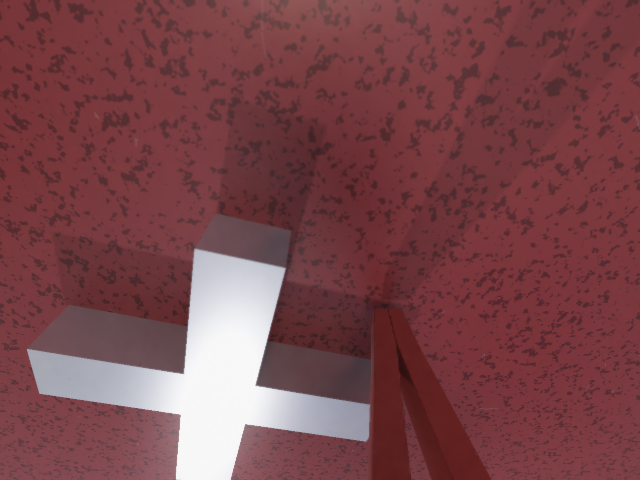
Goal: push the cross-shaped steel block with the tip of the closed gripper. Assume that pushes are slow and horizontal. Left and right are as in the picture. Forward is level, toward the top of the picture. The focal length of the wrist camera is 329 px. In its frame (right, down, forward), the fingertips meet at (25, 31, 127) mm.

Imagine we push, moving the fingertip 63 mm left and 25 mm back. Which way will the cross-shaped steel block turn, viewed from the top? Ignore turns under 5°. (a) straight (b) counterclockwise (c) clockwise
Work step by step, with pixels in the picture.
The push goes from (385, 320) to (231, 362).
In the picture, it goes mostly left.
The center of mass is at (223, 376). Projected to the push's height, it's at (226, 367).
The push's line passes through the center of mass.
Pushing left, through the center of mass, slides it with almost no turn.
Answer: a

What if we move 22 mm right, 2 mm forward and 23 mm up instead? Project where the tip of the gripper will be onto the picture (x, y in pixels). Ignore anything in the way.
(467, 367)

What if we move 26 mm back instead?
(379, 364)
